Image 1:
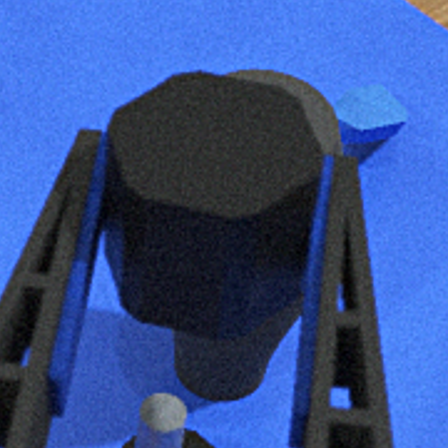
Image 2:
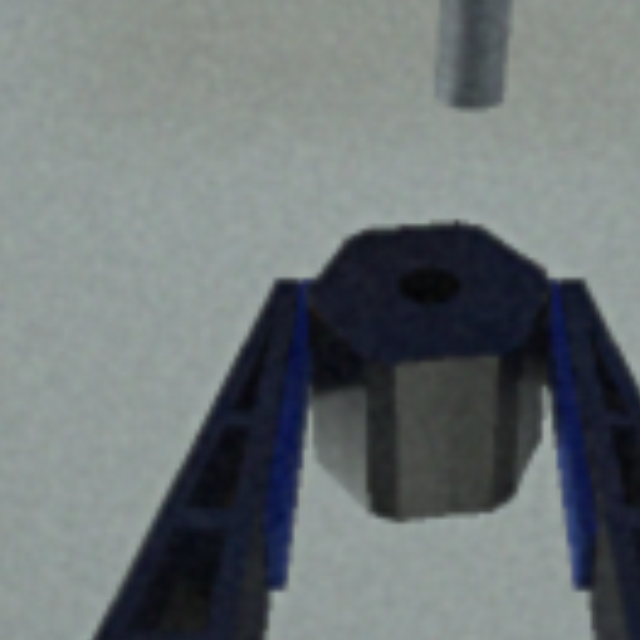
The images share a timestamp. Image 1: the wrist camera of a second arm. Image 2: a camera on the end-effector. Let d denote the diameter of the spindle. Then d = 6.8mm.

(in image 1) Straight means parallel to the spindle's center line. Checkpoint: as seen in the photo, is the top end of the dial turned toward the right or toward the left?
left
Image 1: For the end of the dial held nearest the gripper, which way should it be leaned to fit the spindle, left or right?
right
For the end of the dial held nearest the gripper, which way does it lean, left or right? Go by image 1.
left
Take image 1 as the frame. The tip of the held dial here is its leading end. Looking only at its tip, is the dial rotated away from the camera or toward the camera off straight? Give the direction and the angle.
Toward the camera, 3°
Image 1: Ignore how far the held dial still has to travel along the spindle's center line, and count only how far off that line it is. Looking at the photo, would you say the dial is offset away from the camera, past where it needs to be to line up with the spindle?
Yes
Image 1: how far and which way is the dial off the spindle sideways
2.6 mm right
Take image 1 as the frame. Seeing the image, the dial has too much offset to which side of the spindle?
The right
